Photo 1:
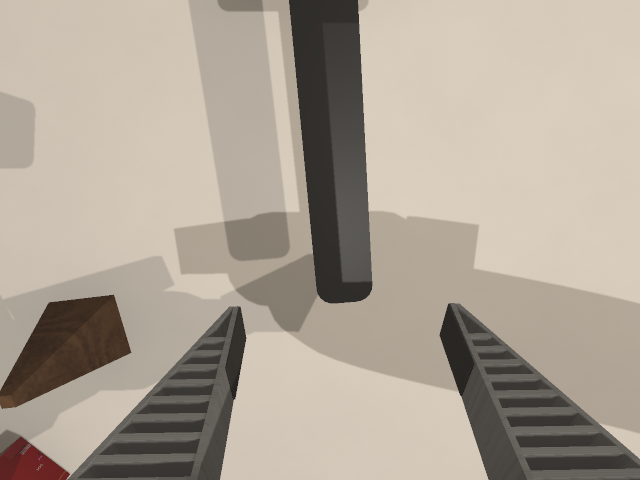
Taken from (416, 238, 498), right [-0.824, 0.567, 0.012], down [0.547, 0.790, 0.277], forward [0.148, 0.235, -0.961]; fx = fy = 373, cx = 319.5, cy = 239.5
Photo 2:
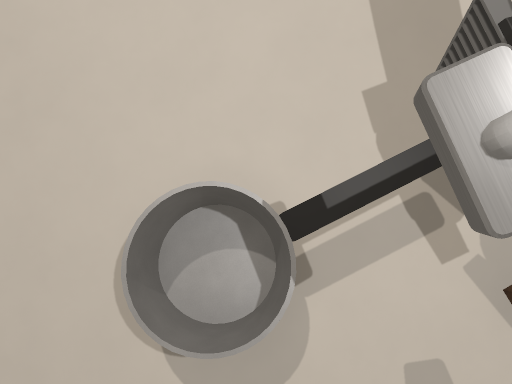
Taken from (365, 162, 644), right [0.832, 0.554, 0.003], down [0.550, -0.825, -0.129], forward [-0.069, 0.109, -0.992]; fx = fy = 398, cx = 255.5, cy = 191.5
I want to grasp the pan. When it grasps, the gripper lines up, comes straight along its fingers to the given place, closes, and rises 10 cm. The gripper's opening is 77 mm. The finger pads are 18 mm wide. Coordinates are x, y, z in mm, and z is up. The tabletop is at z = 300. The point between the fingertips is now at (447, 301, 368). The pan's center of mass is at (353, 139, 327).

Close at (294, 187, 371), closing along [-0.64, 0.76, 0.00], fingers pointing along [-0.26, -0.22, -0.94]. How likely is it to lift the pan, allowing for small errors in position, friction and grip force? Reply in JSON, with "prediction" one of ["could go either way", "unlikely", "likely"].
{"prediction": "unlikely"}
